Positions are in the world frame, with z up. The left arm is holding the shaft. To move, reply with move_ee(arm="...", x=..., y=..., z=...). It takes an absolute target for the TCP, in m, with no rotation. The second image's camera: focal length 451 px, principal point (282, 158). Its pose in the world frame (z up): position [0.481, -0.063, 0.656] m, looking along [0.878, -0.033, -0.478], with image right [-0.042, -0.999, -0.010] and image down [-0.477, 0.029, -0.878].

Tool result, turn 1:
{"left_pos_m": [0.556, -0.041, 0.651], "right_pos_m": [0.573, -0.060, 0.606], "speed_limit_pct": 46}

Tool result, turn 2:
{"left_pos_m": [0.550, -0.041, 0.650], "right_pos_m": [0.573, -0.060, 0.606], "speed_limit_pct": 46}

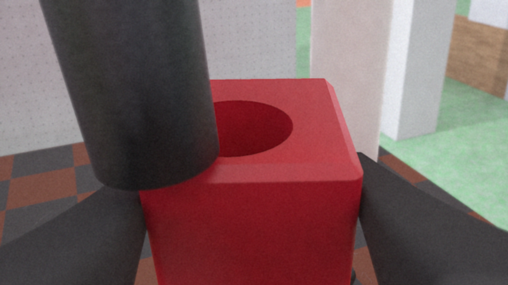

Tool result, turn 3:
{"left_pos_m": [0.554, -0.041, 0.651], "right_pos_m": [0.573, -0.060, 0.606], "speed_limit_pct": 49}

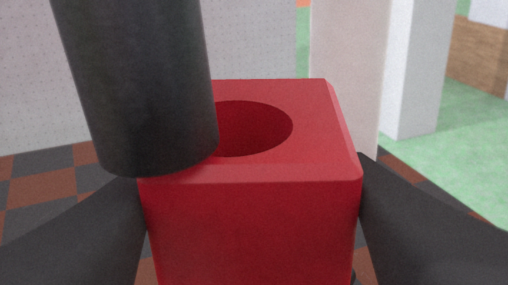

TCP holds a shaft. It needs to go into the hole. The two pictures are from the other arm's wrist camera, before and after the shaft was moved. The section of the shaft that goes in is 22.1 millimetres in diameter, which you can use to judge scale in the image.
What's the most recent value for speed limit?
49%
